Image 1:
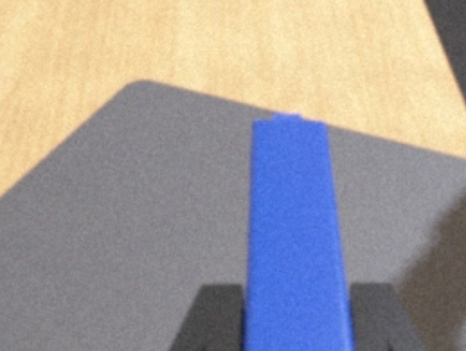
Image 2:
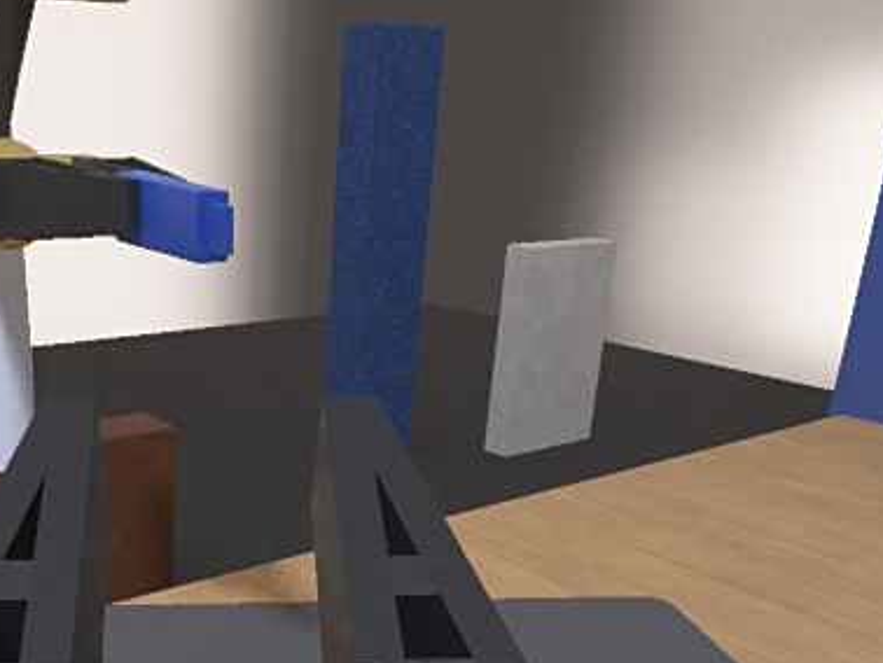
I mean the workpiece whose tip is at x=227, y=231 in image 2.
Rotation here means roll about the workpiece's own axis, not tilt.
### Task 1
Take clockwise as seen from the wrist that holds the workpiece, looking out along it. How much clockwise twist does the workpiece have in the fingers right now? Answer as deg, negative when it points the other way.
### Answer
2
